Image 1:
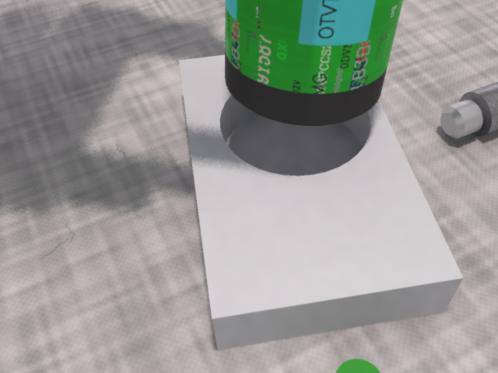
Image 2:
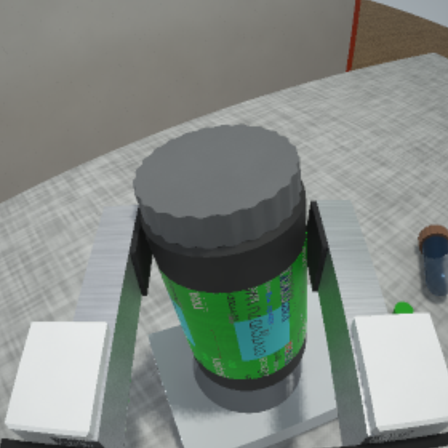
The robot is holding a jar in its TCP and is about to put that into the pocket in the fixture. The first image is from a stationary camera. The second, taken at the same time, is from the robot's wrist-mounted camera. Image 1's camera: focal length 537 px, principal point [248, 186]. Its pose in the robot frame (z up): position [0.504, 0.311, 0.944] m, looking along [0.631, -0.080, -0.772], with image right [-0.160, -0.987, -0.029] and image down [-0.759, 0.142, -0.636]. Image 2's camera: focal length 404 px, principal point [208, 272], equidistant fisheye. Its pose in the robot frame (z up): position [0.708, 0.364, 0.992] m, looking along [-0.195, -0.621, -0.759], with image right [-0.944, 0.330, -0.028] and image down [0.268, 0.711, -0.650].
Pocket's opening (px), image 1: [294, 119]
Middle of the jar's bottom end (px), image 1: [302, 83]
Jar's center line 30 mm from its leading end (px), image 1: [311, 6]
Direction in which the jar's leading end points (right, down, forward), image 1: [-0.04, 0.74, 0.67]
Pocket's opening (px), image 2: [247, 362]
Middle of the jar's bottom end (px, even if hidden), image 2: [249, 341]
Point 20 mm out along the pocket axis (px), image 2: [249, 343]
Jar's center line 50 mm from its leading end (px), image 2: [237, 277]
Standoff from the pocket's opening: 18.6 mm
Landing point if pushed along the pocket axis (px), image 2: [247, 358]
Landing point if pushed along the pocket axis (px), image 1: [300, 119]

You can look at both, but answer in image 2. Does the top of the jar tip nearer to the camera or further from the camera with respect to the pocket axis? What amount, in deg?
Further, 1°

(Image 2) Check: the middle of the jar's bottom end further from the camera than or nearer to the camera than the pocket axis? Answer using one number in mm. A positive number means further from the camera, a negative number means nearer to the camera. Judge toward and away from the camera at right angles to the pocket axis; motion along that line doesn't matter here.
2.2

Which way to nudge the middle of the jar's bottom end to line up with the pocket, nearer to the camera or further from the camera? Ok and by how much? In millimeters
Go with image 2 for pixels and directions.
Nearer, 2.2 mm

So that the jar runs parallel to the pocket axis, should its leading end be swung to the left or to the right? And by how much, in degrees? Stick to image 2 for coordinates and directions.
Left, 9°

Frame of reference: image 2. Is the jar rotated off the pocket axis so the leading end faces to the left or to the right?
Right

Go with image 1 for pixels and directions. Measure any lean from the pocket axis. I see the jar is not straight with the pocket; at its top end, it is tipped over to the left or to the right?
It is tipped to the right.

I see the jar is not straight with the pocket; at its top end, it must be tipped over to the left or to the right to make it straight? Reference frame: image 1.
It must be tipped to the left.

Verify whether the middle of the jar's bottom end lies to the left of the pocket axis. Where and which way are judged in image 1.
No
